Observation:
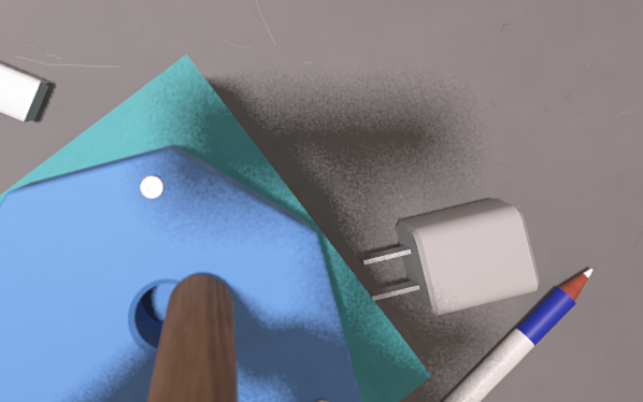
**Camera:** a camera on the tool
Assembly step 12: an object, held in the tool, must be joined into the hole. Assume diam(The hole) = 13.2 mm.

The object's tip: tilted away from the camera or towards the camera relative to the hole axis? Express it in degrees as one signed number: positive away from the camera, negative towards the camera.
-5

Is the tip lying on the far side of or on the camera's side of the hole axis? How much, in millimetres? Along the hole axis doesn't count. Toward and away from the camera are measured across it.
camera's side, 3.2 mm

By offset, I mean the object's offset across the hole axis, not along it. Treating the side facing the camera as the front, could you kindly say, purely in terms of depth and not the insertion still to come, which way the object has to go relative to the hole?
Toward the back

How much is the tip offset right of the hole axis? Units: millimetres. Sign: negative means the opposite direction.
6.5

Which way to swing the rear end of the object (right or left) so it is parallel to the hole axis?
right

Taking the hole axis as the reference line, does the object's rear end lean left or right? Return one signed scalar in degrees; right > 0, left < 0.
-2

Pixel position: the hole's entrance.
(167, 318)

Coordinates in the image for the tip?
(200, 307)

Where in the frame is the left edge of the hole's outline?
(133, 317)

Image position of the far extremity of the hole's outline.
(165, 352)

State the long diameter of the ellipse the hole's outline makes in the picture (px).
67 px

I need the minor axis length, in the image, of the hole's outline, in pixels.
66 px

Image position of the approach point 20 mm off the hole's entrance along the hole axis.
(162, 353)

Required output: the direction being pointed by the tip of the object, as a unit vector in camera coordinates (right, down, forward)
[0.02, -0.04, 1.00]

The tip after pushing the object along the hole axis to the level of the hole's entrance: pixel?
(200, 303)

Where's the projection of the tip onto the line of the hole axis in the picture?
(166, 322)

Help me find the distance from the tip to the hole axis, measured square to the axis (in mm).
7.2 mm
